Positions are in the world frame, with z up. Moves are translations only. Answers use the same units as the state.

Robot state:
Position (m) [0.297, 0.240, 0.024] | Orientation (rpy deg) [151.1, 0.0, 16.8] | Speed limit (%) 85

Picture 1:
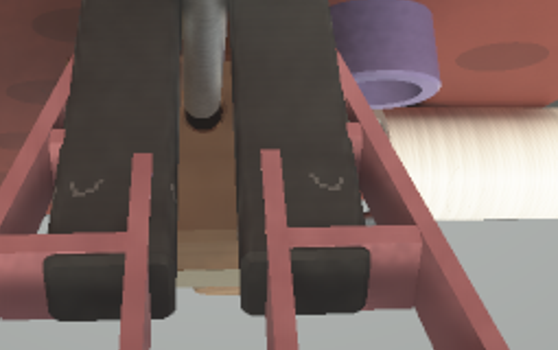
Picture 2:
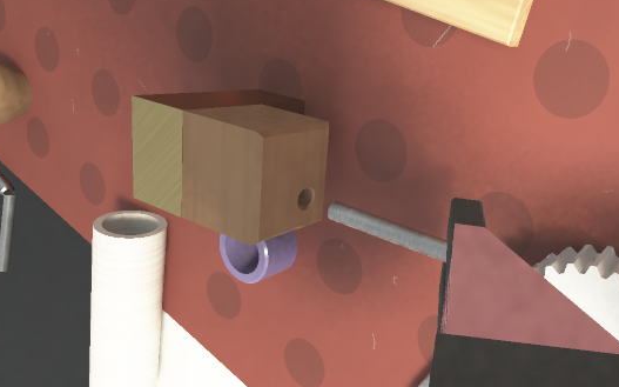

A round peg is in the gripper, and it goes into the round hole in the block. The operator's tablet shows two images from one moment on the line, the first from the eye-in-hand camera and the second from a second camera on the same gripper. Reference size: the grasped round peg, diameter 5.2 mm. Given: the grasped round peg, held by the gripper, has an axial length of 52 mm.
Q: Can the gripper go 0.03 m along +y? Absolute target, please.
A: [0.297, 0.270, 0.024]
